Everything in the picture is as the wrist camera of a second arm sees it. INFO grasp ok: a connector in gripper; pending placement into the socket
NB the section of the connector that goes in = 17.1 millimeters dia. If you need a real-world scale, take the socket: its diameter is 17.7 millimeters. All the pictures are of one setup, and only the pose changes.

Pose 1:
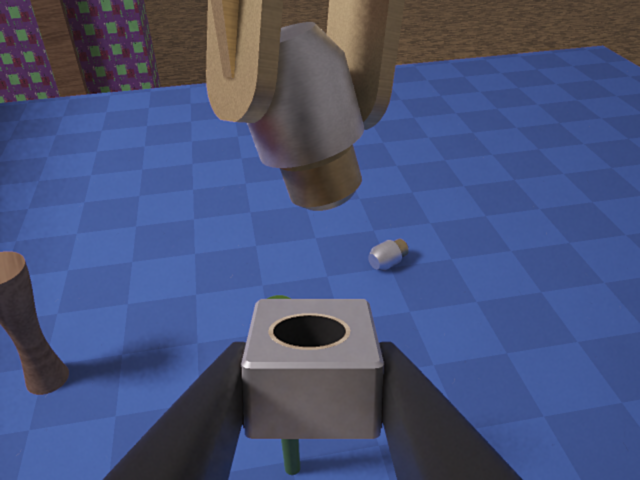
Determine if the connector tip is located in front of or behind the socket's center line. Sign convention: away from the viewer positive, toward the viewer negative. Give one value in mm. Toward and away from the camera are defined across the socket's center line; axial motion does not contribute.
4.2
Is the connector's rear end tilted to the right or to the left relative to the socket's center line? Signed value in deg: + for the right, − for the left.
-16
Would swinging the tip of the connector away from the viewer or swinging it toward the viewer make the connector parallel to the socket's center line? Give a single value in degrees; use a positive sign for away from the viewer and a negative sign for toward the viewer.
-13
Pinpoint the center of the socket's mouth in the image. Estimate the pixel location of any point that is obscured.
(309, 330)
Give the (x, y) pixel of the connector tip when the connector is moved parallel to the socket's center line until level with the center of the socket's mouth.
(327, 323)
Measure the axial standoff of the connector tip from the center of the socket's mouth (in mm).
31.7 mm

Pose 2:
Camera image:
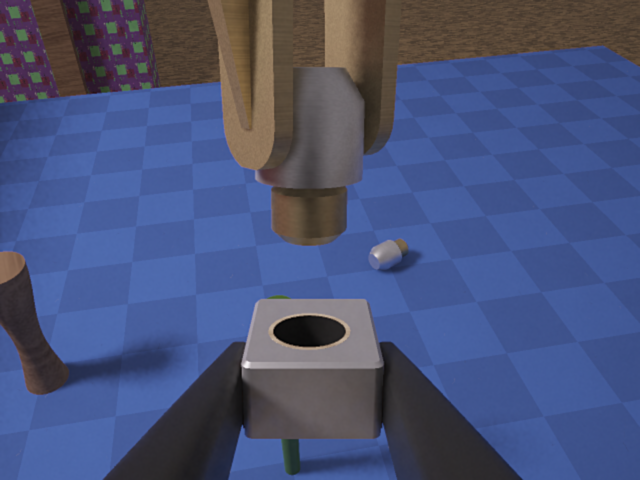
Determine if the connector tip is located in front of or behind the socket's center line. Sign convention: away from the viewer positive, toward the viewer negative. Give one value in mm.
0.0
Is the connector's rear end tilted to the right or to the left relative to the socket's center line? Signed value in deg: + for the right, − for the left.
0
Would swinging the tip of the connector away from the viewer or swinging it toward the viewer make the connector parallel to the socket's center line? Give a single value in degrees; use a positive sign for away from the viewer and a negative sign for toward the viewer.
0
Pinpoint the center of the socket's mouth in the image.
(309, 330)
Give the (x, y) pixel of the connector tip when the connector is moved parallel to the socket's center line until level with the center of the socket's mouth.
(309, 330)
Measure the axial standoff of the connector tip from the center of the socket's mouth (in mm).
23.2 mm

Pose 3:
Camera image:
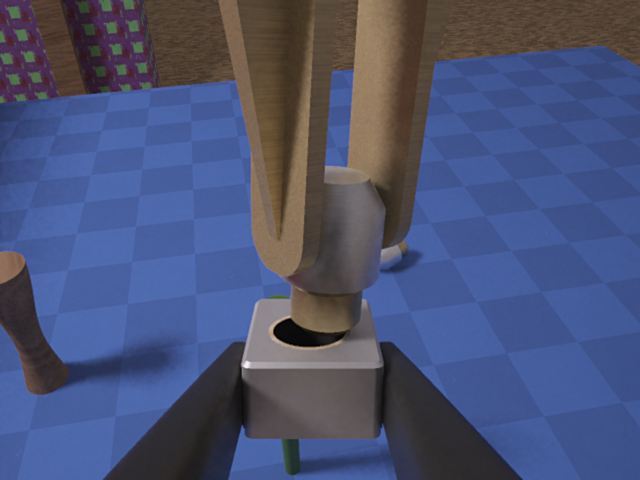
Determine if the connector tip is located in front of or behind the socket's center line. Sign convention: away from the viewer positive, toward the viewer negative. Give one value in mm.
1.9
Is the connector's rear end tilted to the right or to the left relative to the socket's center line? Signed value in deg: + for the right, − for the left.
3
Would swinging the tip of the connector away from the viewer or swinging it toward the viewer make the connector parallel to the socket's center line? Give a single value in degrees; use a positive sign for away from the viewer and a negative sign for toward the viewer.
-4
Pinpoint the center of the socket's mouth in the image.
(309, 330)
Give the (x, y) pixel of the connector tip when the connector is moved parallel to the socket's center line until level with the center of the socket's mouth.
(324, 327)
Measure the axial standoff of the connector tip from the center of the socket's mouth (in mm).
0.9 mm

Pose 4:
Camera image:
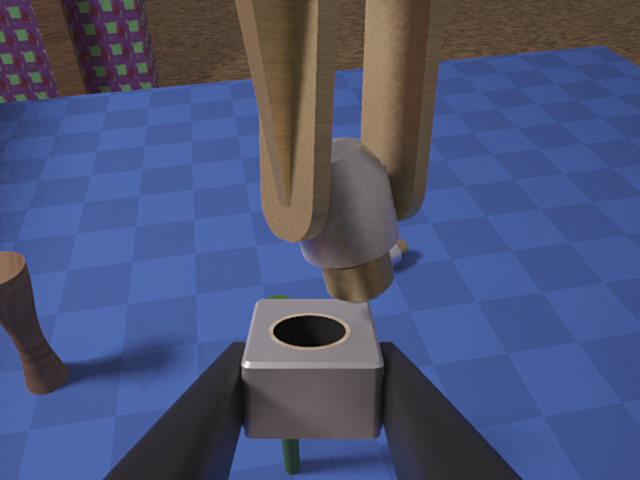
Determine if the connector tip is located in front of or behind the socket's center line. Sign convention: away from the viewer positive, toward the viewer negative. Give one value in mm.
8.7
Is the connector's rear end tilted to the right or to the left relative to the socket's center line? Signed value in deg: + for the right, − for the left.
-14
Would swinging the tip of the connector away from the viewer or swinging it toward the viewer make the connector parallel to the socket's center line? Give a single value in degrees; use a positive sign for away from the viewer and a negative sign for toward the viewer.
-11
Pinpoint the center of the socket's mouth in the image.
(309, 330)
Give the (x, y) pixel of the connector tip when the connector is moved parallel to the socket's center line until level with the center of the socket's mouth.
(361, 316)
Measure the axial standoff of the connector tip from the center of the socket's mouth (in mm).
7.4 mm

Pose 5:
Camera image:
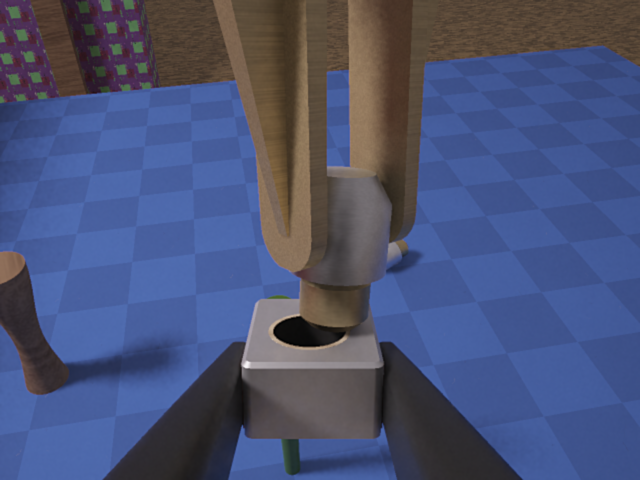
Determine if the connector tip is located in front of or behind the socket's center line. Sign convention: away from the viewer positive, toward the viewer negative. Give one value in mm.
3.9
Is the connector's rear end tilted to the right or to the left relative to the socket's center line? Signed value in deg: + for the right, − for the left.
3
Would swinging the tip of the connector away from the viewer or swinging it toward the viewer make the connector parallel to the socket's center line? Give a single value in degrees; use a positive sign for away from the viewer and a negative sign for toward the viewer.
1
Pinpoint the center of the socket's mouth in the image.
(309, 330)
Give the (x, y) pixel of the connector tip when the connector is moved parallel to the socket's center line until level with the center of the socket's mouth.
(332, 323)
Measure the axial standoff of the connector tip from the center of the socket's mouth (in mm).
0.5 mm

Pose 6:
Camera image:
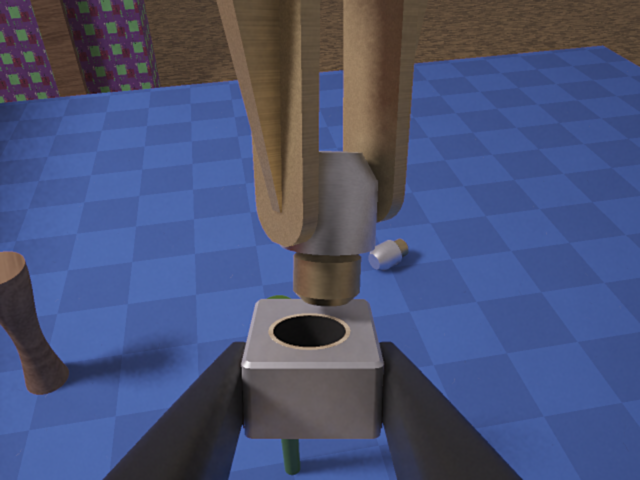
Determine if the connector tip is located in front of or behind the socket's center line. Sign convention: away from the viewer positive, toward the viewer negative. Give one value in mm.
9.8
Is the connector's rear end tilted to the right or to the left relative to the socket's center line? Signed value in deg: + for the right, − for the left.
1
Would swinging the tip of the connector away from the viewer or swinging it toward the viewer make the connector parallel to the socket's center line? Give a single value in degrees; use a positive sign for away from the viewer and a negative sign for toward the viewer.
7
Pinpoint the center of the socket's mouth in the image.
(309, 330)
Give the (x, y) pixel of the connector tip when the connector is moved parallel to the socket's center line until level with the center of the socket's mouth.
(326, 313)
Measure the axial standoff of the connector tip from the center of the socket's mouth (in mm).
3.8 mm

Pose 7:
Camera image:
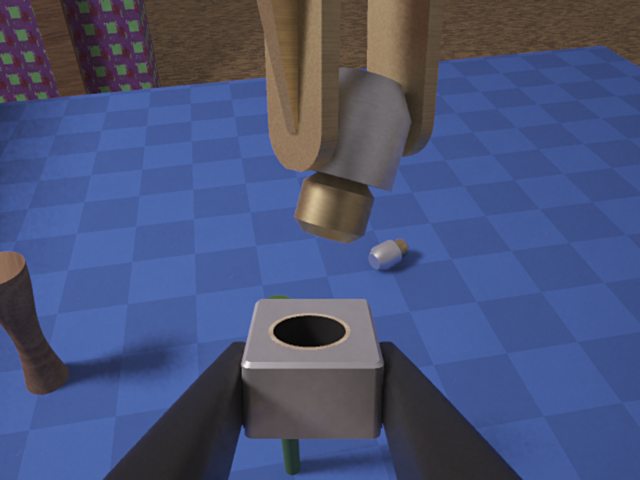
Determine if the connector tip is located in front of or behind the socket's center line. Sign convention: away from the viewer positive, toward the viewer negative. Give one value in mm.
3.5
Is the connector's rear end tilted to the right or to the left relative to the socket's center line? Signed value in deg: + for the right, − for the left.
15
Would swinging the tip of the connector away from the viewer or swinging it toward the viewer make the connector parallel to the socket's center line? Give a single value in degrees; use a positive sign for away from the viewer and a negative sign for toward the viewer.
11
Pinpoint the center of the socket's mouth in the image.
(309, 330)
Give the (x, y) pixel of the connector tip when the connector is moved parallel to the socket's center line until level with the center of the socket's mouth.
(325, 324)
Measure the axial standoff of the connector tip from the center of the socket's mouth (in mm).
22.6 mm

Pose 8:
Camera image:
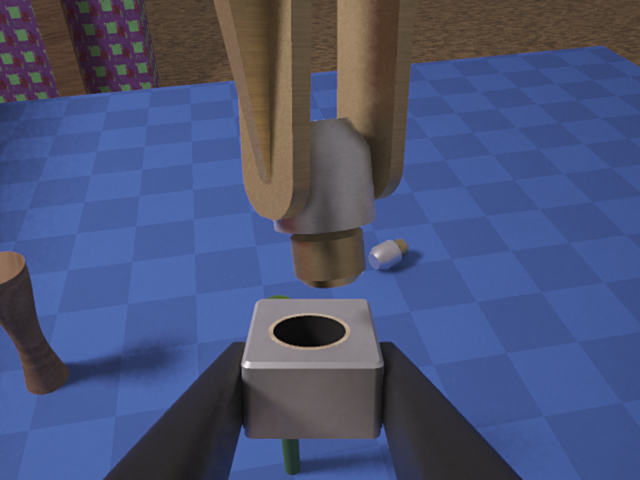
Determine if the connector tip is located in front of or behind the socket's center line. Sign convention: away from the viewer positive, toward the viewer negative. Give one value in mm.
1.8
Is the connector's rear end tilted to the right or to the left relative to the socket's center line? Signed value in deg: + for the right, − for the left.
-6
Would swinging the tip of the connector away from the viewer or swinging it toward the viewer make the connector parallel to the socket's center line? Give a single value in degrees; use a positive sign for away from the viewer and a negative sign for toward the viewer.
5
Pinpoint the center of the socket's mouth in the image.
(309, 330)
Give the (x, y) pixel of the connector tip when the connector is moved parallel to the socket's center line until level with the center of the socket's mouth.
(330, 327)
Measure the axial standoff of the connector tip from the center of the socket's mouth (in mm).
12.1 mm
